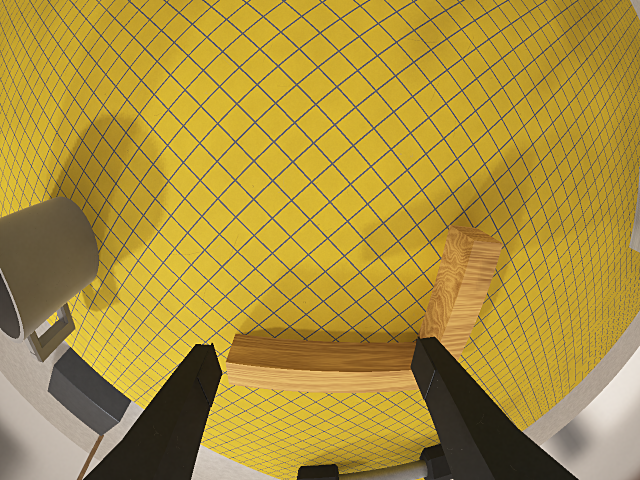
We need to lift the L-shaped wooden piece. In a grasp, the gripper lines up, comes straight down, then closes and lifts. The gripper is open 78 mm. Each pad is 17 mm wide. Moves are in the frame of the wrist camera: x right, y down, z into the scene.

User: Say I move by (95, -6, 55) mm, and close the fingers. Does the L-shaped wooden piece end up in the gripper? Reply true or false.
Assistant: true
